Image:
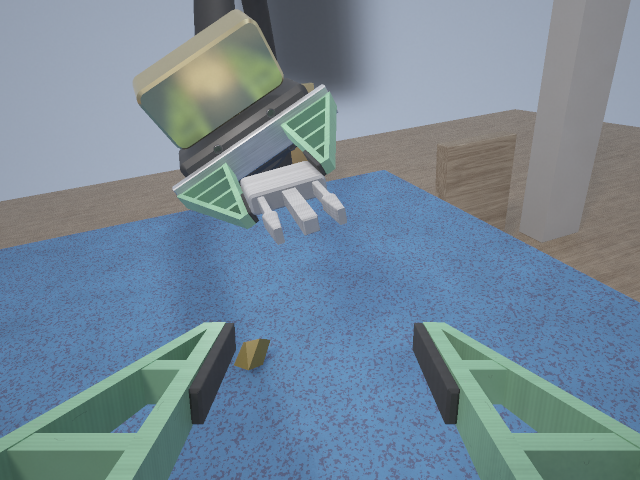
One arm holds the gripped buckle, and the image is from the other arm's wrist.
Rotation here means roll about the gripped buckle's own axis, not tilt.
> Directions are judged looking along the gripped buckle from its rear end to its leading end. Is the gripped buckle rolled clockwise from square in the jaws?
No
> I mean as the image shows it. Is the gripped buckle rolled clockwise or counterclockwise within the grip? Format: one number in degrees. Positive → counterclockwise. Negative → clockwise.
-20
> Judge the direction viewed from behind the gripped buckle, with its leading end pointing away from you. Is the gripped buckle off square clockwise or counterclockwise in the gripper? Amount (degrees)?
Counterclockwise, 20 degrees
